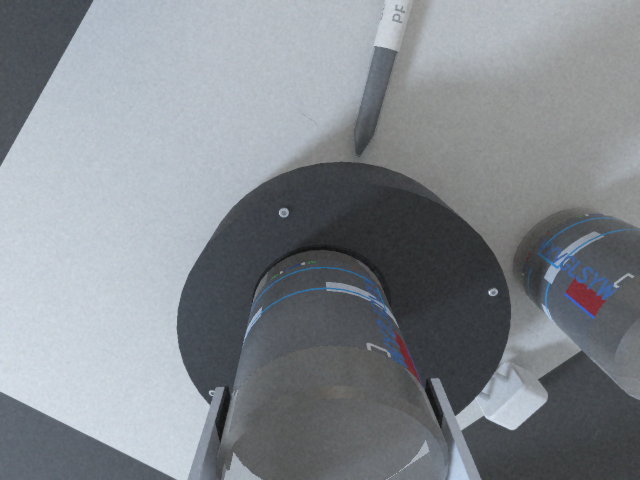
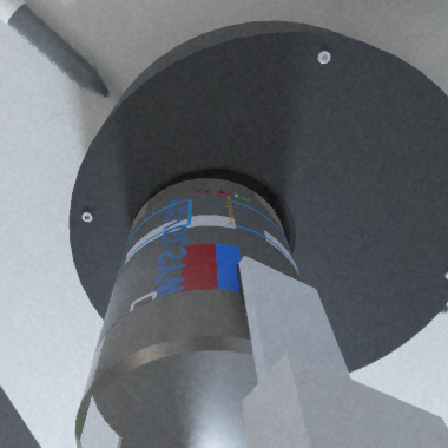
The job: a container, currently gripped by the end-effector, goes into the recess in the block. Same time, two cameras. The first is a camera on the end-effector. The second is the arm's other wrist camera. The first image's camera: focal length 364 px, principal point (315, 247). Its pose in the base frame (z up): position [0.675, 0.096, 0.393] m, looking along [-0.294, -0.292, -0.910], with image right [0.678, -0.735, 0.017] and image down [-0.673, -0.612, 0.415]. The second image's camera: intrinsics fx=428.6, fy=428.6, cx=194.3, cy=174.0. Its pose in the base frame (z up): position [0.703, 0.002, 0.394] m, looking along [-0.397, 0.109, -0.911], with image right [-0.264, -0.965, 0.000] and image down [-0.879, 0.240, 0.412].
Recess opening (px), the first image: (321, 307)
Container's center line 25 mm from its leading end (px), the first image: (321, 340)
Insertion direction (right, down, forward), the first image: [-0.02, -0.41, 0.91]
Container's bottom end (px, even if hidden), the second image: (206, 247)
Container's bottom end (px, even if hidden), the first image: (319, 308)
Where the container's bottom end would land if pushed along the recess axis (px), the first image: (319, 303)

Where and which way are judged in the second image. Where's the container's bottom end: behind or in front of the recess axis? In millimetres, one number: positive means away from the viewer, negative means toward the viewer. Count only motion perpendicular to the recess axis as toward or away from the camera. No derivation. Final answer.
-0.6
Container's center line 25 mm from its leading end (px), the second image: (207, 284)

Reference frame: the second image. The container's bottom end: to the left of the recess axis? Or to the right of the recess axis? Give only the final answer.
Left

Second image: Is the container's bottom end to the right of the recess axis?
No
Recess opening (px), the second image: (213, 241)
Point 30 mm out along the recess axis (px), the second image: (216, 286)

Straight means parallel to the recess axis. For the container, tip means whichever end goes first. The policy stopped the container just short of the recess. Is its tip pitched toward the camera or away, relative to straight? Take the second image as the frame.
Its tip is pitched away from the camera.

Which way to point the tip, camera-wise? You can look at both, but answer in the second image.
Toward the camera.
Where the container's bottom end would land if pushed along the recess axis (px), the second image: (206, 240)
